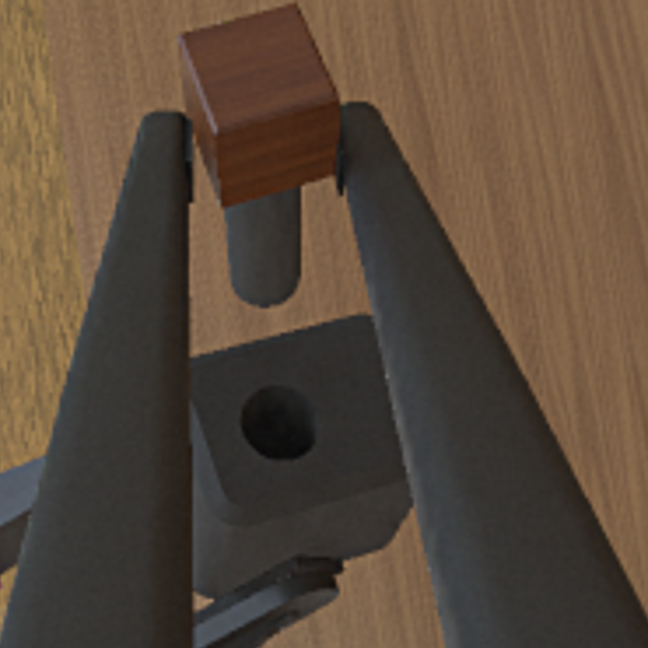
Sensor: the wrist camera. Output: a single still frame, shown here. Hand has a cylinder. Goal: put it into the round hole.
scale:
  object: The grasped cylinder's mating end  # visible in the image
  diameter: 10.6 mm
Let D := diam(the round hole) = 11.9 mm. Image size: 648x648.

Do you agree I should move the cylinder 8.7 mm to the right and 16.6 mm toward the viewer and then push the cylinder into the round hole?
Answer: Not yet. Swing the cylinder's back end 8° to the right and 4° away from the viewer, pivoting on its leading end. Then make that move, and guide it straight in.
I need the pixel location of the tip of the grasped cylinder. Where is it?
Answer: x=264, y=275
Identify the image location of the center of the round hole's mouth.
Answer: x=280, y=422
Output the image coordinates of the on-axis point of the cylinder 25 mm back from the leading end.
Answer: x=261, y=188
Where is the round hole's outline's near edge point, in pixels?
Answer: x=269, y=458
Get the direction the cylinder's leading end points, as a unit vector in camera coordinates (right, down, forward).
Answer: [0.05, 0.59, 0.80]
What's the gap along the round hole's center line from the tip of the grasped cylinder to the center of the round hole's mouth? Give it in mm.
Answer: 10.8 mm
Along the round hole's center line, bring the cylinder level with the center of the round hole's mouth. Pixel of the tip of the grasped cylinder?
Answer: x=255, y=309
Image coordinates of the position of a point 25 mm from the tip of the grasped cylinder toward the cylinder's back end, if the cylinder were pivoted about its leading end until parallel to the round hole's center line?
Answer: x=290, y=185
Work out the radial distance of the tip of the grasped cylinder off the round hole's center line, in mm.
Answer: 18.8
